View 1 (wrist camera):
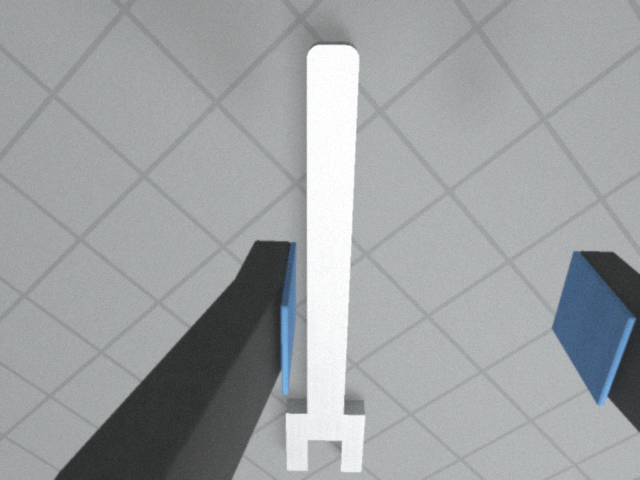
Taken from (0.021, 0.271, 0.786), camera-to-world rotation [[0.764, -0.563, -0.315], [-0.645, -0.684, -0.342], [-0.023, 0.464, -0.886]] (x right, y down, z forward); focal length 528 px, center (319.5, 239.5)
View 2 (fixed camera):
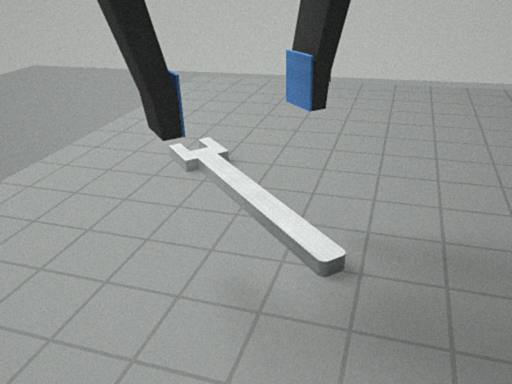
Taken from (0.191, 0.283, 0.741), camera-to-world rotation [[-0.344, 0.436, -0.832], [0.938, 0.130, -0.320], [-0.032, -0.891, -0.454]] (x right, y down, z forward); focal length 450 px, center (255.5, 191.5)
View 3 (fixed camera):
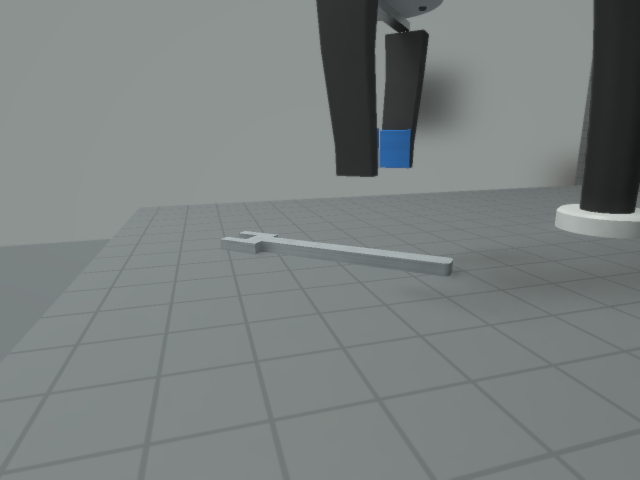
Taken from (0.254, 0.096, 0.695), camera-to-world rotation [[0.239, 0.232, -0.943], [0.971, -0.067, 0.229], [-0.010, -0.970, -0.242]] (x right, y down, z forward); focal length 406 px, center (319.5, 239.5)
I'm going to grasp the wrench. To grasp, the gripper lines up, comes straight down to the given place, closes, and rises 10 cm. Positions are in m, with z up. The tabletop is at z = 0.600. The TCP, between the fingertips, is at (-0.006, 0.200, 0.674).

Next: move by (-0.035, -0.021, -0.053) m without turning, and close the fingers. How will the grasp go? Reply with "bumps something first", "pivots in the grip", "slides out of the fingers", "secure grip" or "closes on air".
closes on air
